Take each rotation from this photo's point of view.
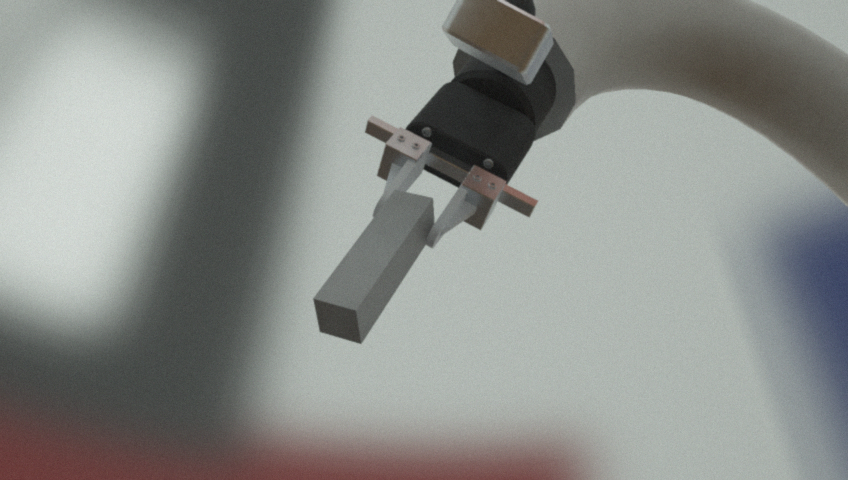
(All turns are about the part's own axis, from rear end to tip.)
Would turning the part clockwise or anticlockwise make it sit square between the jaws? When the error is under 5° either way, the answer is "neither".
Clockwise
